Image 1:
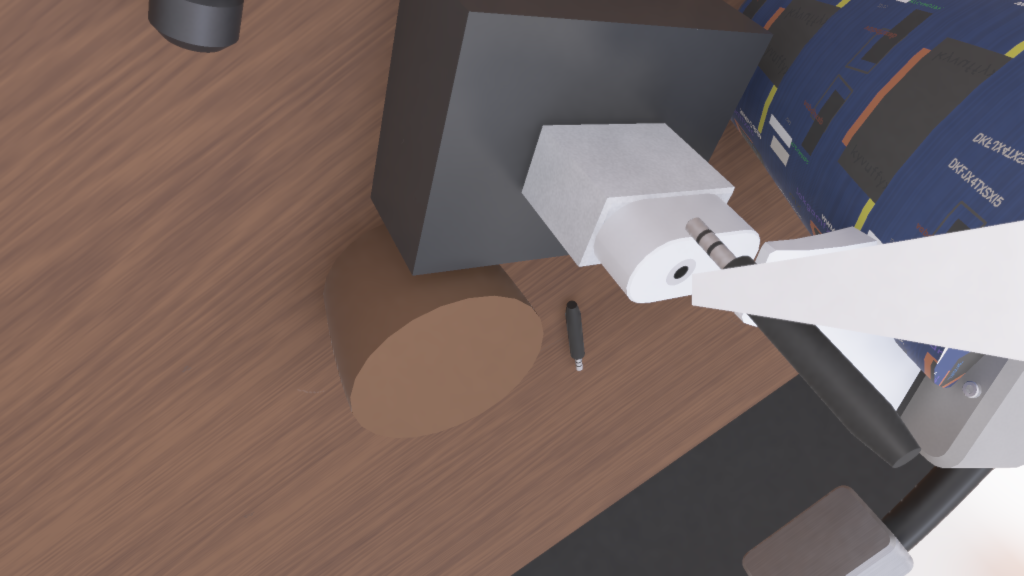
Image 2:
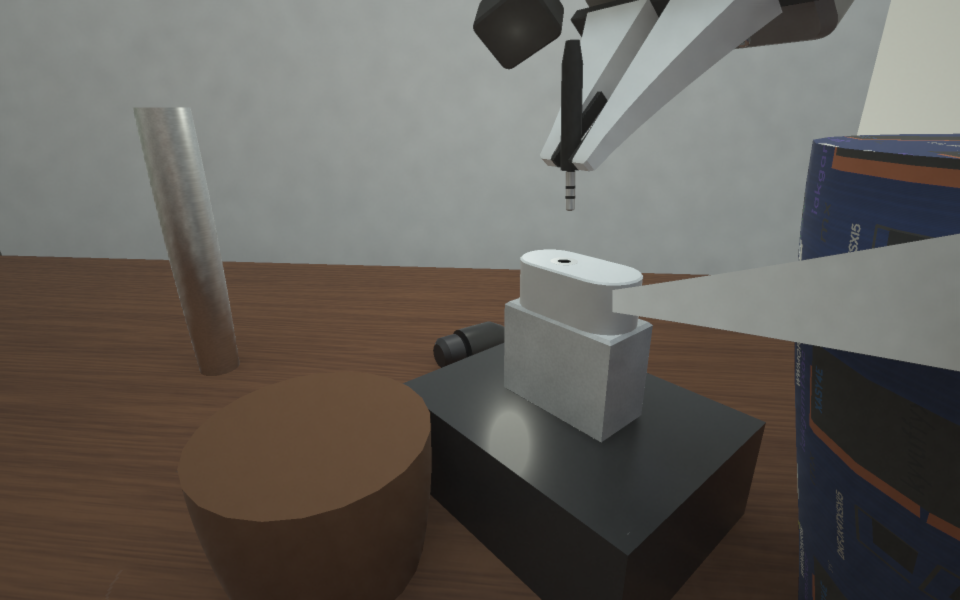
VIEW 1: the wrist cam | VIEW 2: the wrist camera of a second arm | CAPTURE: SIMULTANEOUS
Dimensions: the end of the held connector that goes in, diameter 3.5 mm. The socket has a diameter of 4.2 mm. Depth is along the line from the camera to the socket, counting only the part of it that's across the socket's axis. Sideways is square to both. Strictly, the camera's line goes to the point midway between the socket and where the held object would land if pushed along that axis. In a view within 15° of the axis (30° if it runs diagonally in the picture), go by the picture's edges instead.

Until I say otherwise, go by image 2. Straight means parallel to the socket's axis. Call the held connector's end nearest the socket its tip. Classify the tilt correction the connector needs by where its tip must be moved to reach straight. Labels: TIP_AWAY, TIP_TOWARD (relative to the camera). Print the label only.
TIP_AWAY
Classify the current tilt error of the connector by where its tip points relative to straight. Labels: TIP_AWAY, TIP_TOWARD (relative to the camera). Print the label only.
TIP_TOWARD
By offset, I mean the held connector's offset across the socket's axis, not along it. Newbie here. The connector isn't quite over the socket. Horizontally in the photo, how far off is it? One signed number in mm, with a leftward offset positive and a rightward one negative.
-0.9 mm
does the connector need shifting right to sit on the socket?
no
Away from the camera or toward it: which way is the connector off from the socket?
away
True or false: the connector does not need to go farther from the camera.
True
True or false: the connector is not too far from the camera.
False
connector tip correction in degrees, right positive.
-2
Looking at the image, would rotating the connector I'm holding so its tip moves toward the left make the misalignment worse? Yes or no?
No
